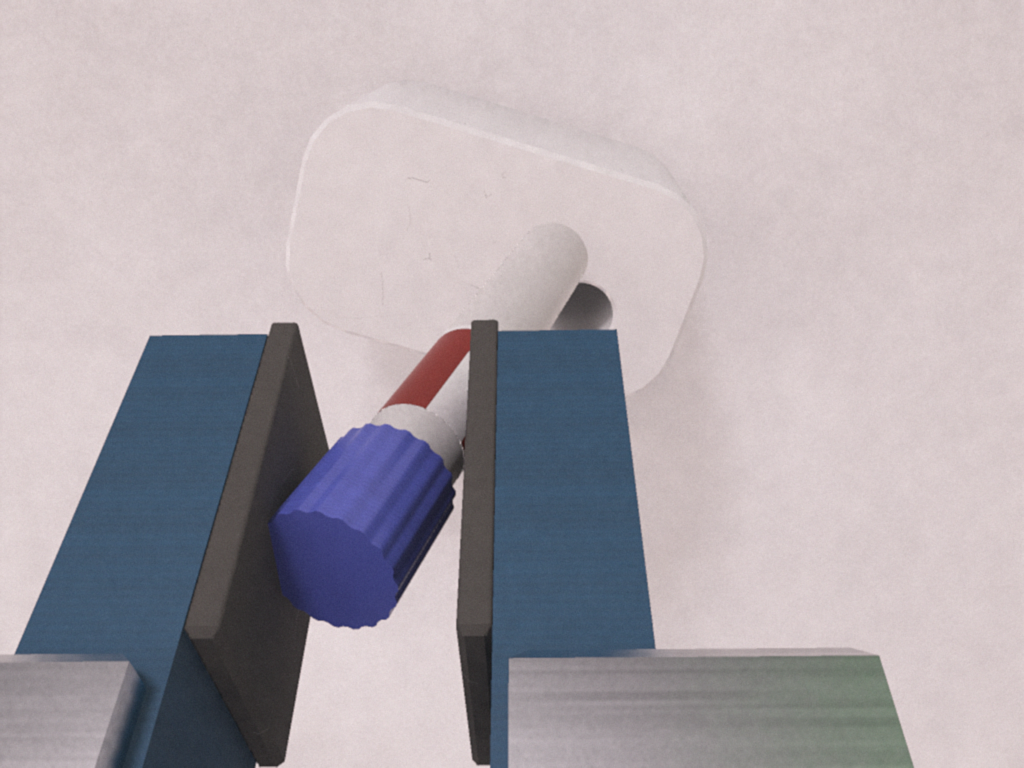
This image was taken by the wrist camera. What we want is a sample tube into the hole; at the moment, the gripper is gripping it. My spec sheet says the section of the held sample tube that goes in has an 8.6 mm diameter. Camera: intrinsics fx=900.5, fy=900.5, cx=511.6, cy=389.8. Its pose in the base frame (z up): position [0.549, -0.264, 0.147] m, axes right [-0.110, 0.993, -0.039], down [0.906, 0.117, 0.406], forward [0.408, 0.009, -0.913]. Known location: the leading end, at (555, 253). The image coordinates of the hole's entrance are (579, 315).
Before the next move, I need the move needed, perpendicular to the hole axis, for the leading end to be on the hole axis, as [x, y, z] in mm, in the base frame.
[10.7, 4.7, 0.0]

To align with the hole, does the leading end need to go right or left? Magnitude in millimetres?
2.6 mm right

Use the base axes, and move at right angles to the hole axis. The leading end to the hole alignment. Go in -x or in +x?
+x

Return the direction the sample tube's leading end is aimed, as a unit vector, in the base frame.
[-0.16, 0.26, -0.95]

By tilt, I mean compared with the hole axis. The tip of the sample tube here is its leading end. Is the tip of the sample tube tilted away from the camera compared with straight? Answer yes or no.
no

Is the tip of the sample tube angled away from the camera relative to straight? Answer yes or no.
no

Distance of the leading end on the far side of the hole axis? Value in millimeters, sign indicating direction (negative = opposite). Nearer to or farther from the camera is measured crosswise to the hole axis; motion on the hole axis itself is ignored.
-11.4

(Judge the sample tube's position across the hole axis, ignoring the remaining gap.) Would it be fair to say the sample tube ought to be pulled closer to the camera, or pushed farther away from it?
pushed

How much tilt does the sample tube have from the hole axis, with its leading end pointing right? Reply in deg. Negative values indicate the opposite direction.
16.3

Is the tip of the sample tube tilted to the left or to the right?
The tip is tilted to the right.

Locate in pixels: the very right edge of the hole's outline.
(613, 313)

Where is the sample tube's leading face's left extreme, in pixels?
(525, 251)

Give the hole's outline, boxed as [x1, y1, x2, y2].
[546, 283, 613, 347]

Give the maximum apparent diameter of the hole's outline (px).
67

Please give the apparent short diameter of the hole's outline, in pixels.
63

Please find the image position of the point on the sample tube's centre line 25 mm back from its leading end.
(488, 346)

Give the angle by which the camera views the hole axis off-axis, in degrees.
19.3

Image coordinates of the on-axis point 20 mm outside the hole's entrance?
(584, 372)

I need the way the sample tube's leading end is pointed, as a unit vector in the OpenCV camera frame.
[0.31, -0.50, 0.81]

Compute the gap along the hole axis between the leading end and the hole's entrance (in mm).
9.0

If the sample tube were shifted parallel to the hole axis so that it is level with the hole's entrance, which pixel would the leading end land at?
(555, 234)

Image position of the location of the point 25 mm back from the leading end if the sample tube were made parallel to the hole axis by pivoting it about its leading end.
(557, 321)

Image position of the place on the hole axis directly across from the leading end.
(581, 339)
